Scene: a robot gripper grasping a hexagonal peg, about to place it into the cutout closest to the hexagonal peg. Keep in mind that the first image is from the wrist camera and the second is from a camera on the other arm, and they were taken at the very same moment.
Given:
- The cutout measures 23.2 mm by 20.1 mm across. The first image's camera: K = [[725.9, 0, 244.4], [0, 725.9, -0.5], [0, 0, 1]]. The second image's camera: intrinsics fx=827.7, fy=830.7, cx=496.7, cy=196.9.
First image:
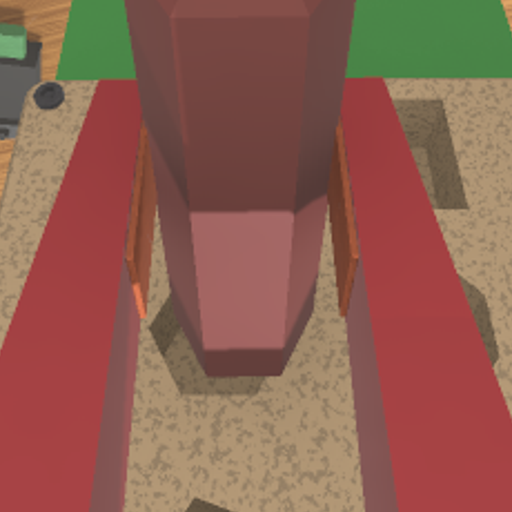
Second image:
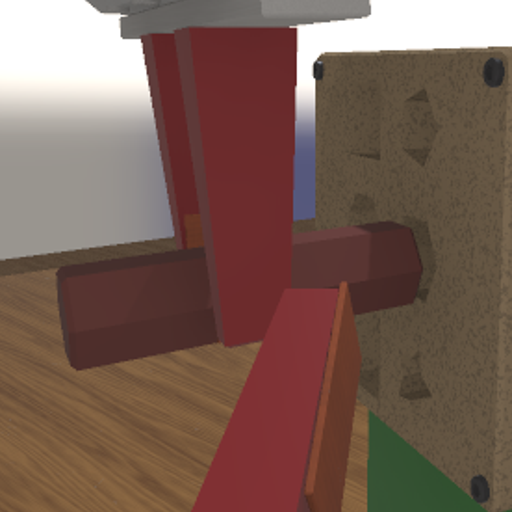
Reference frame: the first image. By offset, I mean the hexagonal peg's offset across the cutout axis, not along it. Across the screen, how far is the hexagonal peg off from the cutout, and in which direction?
3.9 mm to the right
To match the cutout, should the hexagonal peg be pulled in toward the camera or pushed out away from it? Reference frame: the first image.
Pulled in
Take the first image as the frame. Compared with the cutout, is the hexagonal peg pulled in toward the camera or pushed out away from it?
Pushed out
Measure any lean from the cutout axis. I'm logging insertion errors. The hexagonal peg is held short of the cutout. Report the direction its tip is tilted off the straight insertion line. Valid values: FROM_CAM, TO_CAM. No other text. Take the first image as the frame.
TO_CAM
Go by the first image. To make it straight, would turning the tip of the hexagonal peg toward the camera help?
No
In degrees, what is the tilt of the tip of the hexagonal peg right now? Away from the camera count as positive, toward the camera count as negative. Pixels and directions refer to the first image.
-4°
